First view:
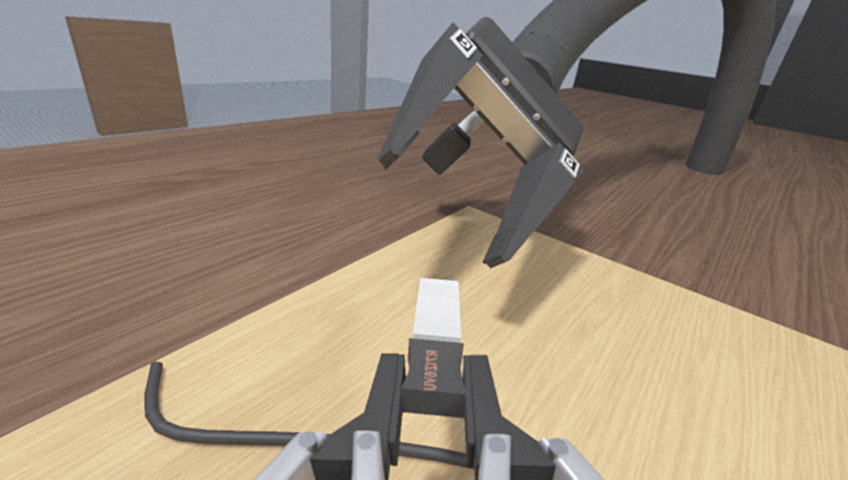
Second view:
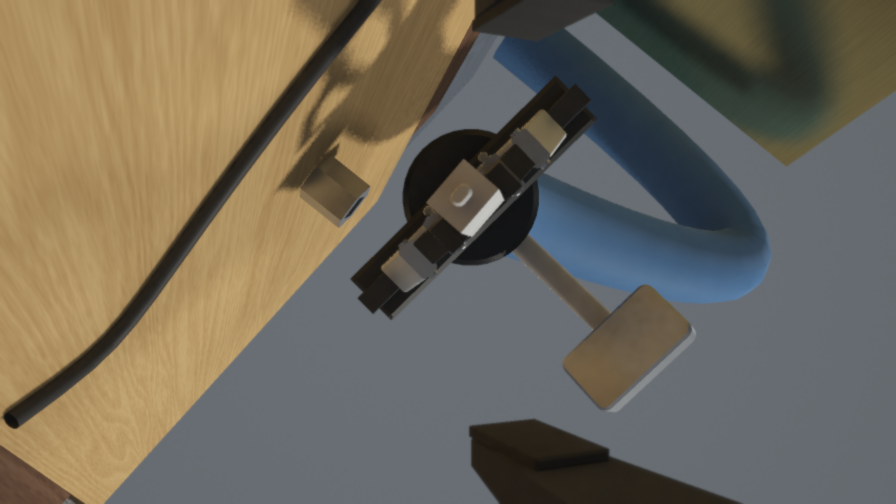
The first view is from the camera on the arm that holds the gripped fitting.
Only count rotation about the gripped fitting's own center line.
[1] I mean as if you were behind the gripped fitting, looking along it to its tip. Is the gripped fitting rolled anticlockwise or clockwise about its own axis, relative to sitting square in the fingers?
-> Clockwise
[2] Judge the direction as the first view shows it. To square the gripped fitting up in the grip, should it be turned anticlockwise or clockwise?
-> Anticlockwise
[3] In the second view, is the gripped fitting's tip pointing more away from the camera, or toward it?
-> Toward
